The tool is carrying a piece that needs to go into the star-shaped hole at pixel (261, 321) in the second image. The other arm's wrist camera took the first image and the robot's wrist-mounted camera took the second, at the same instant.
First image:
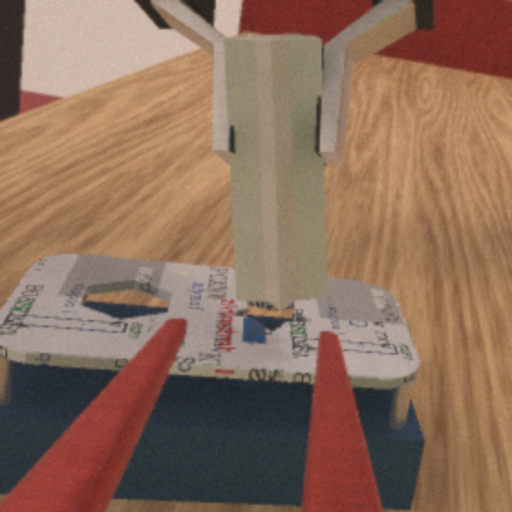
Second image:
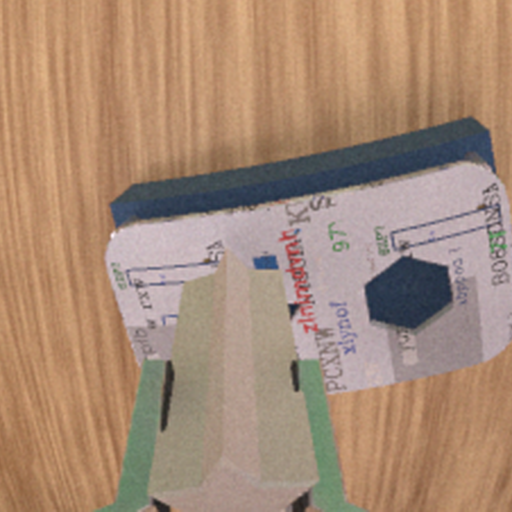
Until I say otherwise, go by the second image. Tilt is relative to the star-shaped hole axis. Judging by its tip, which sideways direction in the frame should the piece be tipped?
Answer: Right
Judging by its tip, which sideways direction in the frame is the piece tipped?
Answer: Left
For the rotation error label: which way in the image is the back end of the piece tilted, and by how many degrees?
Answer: Right, 10°
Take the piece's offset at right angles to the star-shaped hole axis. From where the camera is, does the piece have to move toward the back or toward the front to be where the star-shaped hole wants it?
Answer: back
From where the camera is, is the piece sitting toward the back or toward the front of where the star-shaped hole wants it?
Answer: front
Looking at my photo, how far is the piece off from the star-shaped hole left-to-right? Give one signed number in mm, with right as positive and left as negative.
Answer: -10 mm
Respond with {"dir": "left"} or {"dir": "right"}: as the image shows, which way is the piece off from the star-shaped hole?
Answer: {"dir": "left"}
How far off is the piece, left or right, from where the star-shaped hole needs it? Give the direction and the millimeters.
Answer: 10 mm left
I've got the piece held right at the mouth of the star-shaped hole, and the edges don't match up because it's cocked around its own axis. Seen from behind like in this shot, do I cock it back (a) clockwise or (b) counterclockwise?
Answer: b
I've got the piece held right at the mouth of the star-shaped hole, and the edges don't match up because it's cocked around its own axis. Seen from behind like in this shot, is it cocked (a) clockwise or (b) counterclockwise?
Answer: a
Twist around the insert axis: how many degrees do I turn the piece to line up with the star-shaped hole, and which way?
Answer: 5°, counterclockwise
